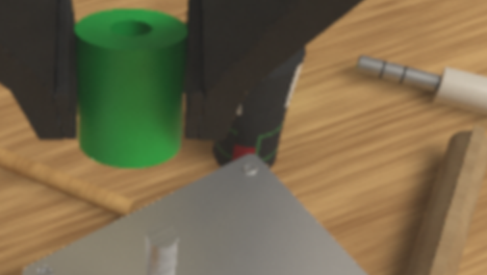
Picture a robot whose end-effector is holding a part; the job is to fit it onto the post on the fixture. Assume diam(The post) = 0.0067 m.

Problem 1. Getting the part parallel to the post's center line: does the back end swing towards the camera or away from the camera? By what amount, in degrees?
towards, 19.4 deg

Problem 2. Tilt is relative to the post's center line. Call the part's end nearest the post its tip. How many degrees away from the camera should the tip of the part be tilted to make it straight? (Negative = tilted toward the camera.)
19.4°
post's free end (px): [162, 235]
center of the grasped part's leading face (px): [129, 143]
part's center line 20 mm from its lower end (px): [131, 38]
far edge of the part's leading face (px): [131, 119]
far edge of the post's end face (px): [162, 222]
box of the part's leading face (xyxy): [78, 119, 180, 169]
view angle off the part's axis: 60.5 deg
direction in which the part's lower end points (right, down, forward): [-0.03, 0.79, 0.61]
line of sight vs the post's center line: 34.2 deg
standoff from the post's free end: 30 mm
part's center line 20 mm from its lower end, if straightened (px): [129, 60]
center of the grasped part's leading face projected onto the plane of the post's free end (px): [130, 233]
